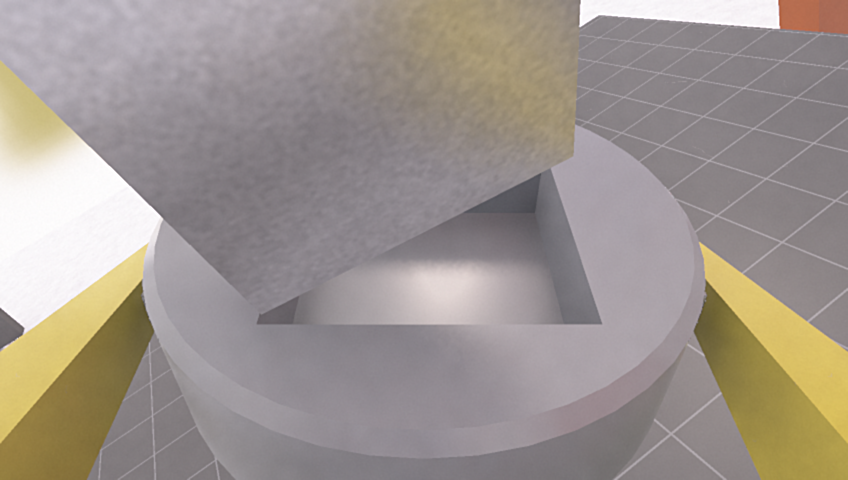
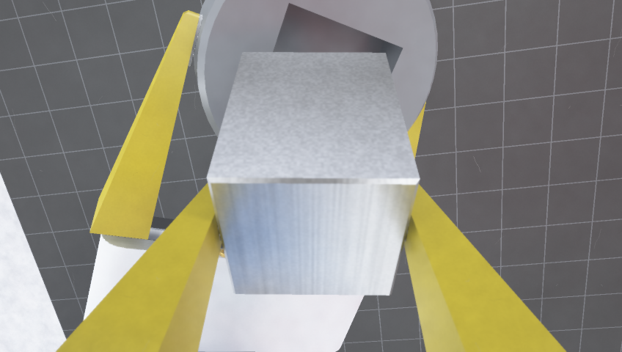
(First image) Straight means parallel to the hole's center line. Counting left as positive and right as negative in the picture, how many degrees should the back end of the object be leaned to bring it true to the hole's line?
-12°

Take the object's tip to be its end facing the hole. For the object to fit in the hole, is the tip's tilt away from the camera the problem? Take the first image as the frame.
Yes

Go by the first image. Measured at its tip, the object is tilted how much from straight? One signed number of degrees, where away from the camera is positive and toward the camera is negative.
+18°

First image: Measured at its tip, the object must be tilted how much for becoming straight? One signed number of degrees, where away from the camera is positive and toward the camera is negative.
-18°

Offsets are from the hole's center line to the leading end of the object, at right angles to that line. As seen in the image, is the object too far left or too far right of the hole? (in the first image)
Too far left

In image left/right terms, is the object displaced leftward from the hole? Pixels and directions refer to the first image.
Yes

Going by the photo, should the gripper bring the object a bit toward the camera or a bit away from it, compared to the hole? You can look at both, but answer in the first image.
A bit away from the camera, 3.9 mm.

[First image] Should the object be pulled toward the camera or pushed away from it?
pushed

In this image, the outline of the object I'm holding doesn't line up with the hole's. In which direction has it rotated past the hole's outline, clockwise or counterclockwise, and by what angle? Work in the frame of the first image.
Counterclockwise, 23°.

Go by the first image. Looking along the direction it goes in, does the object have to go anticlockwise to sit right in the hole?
No
